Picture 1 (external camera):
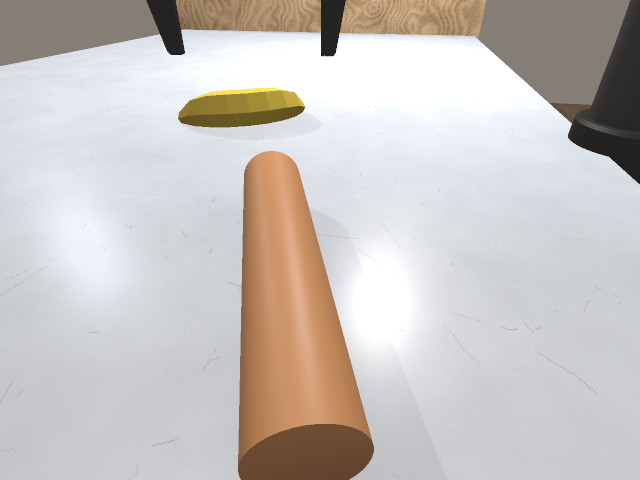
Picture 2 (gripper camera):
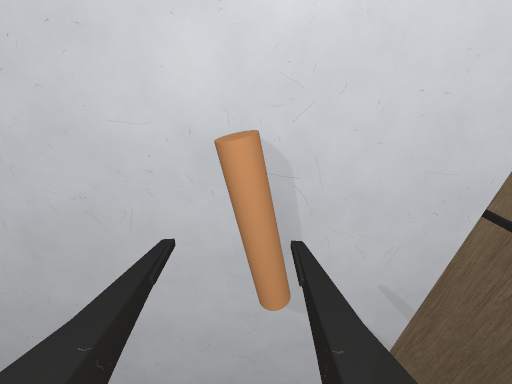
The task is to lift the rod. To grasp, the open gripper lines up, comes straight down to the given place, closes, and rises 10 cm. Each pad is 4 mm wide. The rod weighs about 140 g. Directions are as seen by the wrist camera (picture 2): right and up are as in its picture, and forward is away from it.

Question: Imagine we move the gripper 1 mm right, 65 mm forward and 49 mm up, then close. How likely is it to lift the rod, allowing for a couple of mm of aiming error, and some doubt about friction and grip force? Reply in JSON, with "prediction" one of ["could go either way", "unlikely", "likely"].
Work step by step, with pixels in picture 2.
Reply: Open fingertips: [206, 162] and [278, 163]
Their height above the table: 11 mm
Way in: clear.
The fingers overlap it by 23 mm from their tips.
Width at the pads: 35 mm
Once gripped, the pads press on it about 15° from head-on.
Weight: about 140 g
Center of mass: [258, 230], 62 mm horizontally from the middle of where it's gripped
The pads can hold that.
Answer: {"prediction": "likely"}
